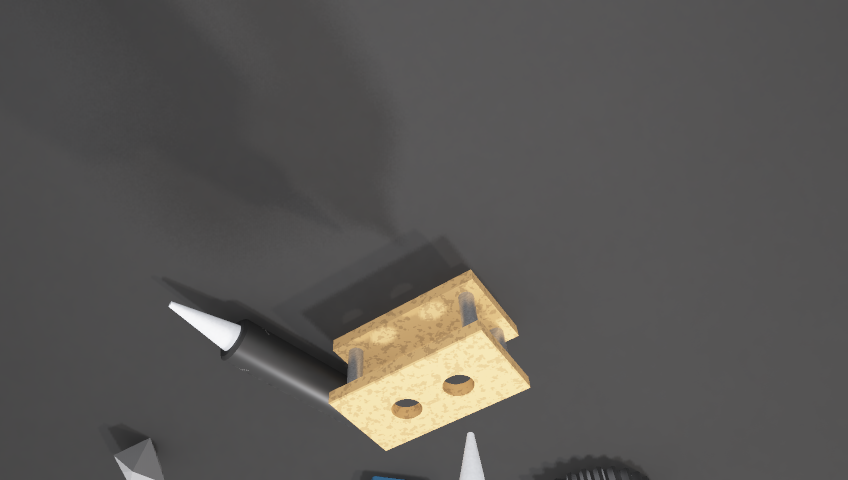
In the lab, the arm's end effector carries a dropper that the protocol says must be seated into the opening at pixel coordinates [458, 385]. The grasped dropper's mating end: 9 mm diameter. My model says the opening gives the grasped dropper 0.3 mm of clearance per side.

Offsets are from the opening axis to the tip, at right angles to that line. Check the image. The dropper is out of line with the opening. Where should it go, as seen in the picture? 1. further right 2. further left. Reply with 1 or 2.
2
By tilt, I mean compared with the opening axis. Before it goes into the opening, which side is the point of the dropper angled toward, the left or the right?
It's angled toward the right.
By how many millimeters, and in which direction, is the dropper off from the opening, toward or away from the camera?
8.4 mm toward the camera
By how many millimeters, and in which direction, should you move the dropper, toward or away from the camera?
8.4 mm away from the camera
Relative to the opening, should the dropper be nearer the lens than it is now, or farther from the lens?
Farther
